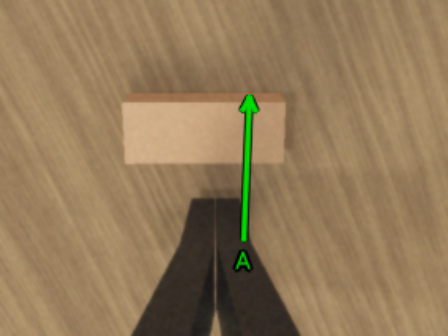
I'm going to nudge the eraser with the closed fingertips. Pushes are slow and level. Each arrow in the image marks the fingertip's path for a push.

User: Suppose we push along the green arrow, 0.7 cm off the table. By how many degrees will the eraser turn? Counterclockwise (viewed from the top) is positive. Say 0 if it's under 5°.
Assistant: 55
